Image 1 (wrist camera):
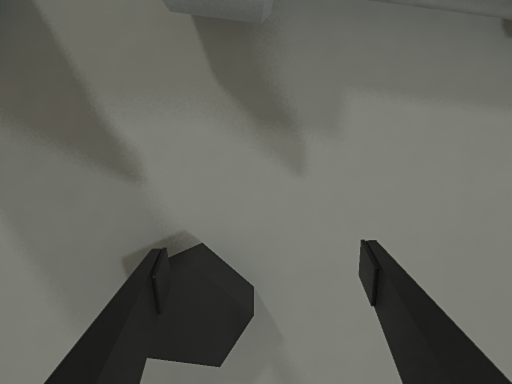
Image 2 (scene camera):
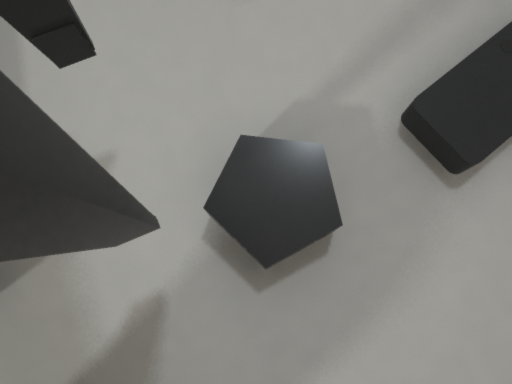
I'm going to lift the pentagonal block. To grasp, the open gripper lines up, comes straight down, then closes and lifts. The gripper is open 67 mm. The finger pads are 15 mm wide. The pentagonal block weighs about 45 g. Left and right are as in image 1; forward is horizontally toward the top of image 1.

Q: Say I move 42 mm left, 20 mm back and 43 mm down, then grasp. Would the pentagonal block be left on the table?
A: Yes.
